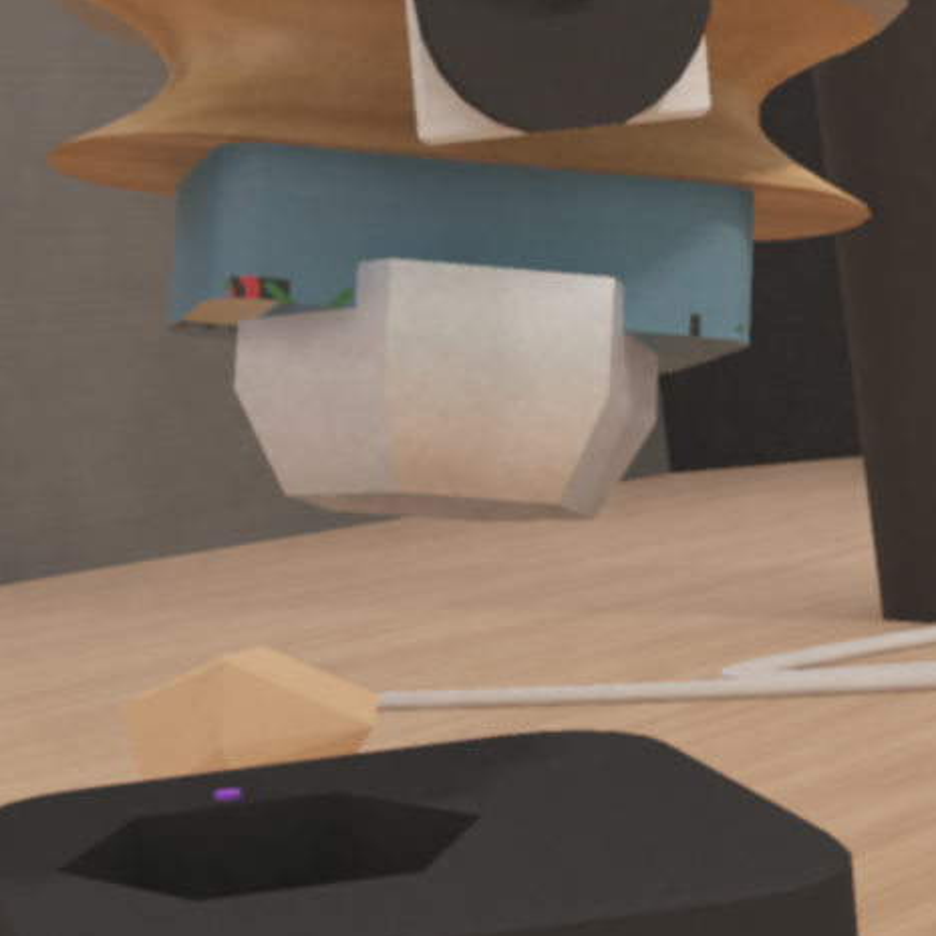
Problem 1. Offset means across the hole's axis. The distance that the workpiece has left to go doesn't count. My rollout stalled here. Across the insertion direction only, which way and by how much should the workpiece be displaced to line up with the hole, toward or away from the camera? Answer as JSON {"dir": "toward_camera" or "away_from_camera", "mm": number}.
{"dir": "toward_camera", "mm": 2.5}
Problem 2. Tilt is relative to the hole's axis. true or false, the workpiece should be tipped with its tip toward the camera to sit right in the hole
false
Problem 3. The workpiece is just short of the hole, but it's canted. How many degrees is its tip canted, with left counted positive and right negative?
+9°
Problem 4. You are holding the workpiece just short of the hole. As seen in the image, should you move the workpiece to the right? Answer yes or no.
No
